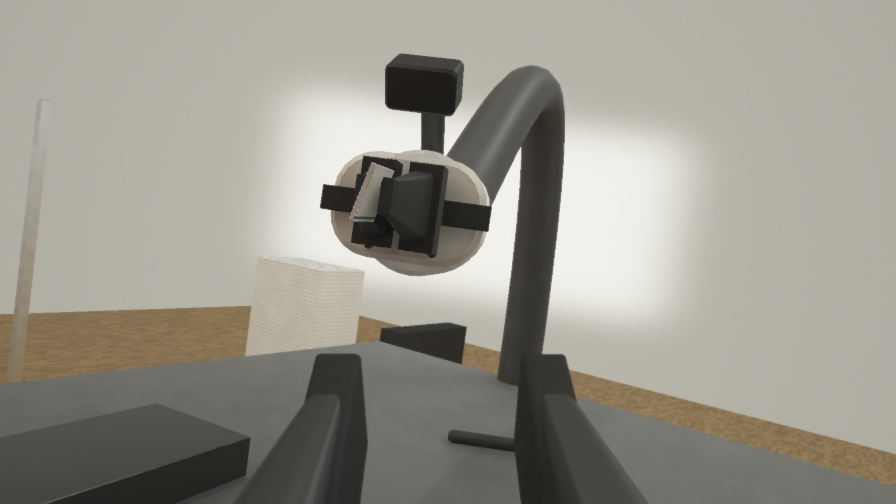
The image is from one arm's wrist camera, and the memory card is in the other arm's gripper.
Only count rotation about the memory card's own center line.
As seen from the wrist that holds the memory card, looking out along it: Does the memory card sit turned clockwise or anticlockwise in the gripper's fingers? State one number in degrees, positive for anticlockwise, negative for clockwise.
15
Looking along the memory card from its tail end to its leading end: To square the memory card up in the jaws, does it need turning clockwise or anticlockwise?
clockwise
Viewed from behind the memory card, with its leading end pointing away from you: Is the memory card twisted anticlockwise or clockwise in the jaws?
anticlockwise
